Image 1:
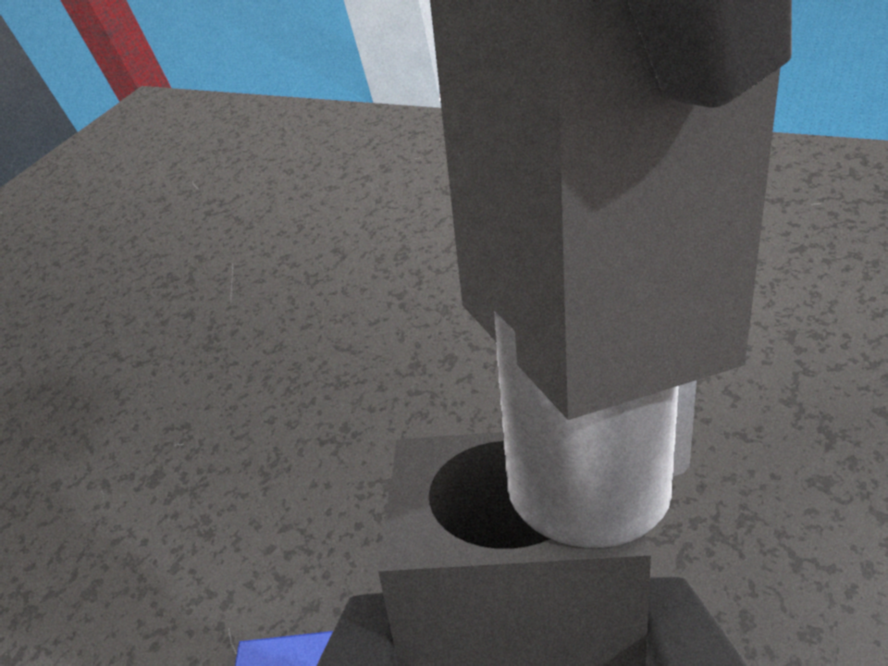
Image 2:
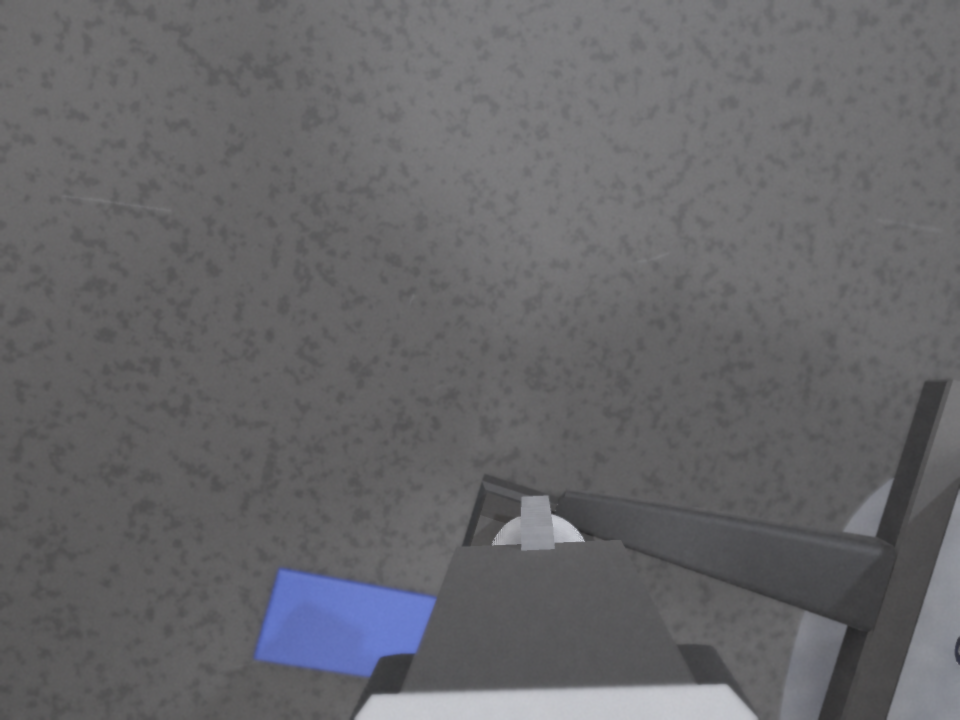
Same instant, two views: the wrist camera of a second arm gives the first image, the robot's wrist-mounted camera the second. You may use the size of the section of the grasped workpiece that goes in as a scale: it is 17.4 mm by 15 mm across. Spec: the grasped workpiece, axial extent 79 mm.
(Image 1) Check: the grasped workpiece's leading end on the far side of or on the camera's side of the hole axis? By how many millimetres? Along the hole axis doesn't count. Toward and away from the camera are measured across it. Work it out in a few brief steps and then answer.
Image 1: leading end at (587, 490), hole at (506, 489)
Image 2: leading end at (538, 562), hole at (516, 609)
Let g be the gap along the axis, d the offset away from image 1's camera, and s the offset to the right in image 1
s ≈ 7.7 mm
In image 1 it looks -0.6 mm out along the axis: 0.75 g + 0.66 d - 0.05 s = -0.6
In image 2 it looks 3.0 mm across the axis (right is positive): -0.94 d + 0.33 s = 3.0
Solving: g = 0.1 mm, d = -0.5 mm
Answer: Camera's side, 0.5 mm
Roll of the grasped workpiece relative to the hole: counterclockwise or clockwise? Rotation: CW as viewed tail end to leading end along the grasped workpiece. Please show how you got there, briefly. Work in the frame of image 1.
Across its leading end, its midline runs from (508, 517) to (662, 465)
Matched to the hole, that would run from (500, 496) to (676, 484)
So it's rolled about 21° counterclockwise
Answer: Counterclockwise
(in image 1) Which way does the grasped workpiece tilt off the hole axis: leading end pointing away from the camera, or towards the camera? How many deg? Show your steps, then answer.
If it were straight, the grasped workpiece would be seen about 48° from end-on
It's seen about 48° from end-on
Its tail end leans 48 - 48 = 0°
Answer: 0°
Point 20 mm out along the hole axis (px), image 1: (490, 305)
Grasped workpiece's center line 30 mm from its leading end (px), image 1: (584, 180)
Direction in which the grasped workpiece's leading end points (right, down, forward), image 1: [0.11, 0.88, 0.46]
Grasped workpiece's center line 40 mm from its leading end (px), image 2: (546, 685)
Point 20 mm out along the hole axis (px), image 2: (514, 667)
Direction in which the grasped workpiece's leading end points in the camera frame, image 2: [0.06, 0.01, 1.00]
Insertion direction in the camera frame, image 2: [0.06, 0.01, 1.00]
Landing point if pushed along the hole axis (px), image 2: (538, 562)
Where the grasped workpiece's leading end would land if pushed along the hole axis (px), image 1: (587, 491)
